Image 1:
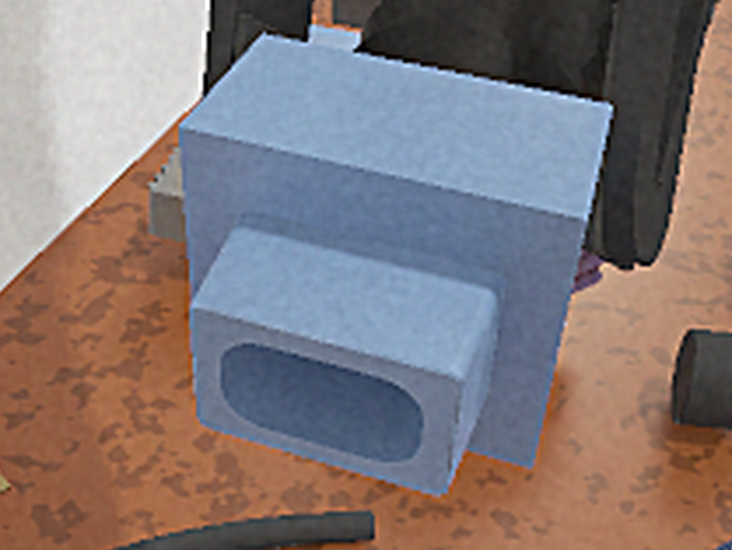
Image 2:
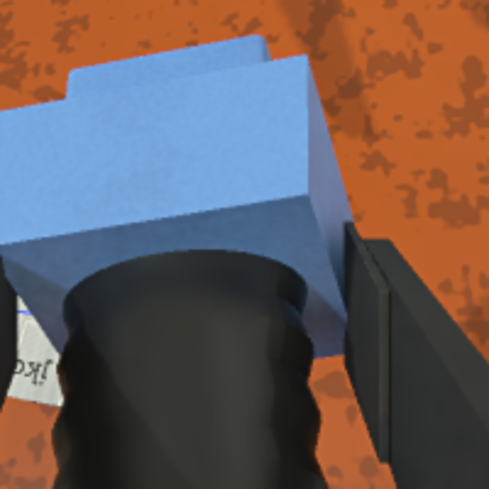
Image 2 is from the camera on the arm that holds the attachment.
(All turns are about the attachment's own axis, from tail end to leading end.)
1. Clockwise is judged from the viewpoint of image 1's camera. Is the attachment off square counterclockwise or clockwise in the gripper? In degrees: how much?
15.0° clockwise
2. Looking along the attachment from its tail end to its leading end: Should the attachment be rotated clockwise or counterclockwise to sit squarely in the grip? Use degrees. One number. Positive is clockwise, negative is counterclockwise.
15.0
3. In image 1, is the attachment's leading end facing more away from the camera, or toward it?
Toward
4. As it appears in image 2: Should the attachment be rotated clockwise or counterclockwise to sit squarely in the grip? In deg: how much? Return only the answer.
15.0° clockwise
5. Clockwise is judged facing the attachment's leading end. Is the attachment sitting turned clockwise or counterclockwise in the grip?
Clockwise
